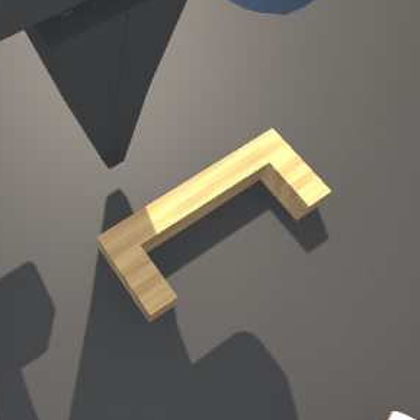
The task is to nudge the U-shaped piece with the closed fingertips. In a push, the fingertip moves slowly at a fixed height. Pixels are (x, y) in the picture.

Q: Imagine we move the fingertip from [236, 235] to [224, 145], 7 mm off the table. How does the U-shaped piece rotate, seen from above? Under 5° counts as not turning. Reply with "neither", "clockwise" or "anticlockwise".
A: anticlockwise
